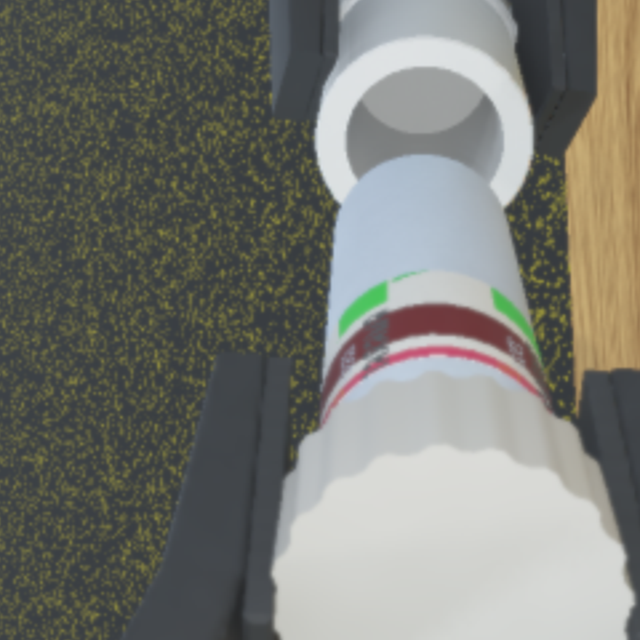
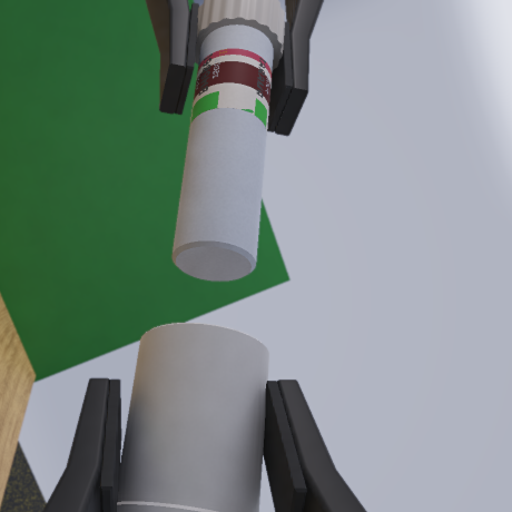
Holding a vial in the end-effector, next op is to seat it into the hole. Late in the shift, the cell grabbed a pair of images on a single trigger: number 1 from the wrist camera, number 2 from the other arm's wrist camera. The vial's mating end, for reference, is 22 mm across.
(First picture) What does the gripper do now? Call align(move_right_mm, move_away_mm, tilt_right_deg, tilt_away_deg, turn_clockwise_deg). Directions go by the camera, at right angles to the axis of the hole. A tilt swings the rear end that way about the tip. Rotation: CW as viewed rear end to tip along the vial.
align(0.9, -3.9, -1, 3, 0)
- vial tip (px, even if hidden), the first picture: x=421, y=234
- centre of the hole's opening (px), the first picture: x=424, y=142
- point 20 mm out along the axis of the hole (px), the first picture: x=426, y=191
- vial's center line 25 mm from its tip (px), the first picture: x=426, y=308
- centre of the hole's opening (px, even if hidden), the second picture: x=204, y=349
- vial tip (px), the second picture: x=213, y=264
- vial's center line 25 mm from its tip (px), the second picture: x=222, y=184
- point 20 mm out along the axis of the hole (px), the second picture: x=212, y=276
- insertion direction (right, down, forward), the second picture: [-0.14, 0.89, -0.43]
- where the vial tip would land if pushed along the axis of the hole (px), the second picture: x=202, y=355
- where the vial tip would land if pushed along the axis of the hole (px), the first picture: x=419, y=168
